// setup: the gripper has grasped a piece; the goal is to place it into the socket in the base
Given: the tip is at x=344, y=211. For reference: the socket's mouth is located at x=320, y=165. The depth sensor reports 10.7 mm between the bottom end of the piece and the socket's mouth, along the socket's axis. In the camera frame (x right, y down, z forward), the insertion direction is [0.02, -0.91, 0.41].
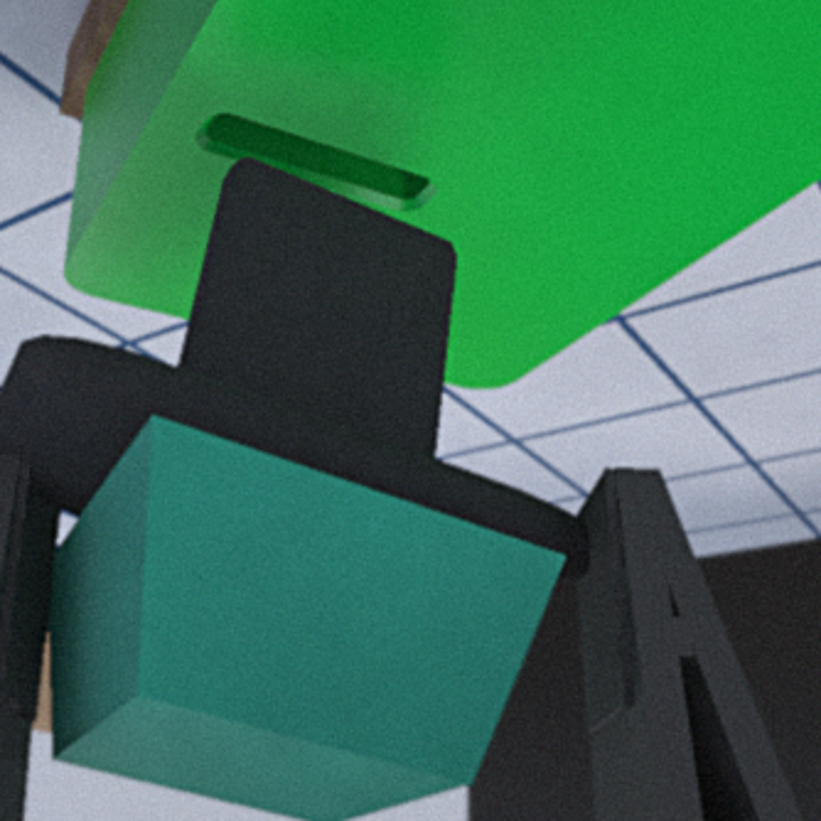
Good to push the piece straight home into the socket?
No. Swing the piece's rear end 7° right and 6° to the far side, pivoting on its tip. Roll it 2° clockwise, as seen from its rear end. Move the piece 2.8 mm left and 6.1 mm to the far side. Then slide it straight in.
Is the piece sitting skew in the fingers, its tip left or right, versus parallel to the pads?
right
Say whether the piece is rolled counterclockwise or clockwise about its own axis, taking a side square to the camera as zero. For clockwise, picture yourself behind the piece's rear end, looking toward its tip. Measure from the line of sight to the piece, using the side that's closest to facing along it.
clockwise
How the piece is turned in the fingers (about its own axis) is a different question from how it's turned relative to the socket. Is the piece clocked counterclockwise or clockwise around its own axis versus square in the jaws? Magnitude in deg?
24° clockwise
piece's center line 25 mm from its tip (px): x=310, y=405
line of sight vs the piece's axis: 50°
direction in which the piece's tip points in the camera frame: [0.14, -0.86, 0.50]
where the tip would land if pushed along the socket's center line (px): x=345, y=132
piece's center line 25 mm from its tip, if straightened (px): x=341, y=419
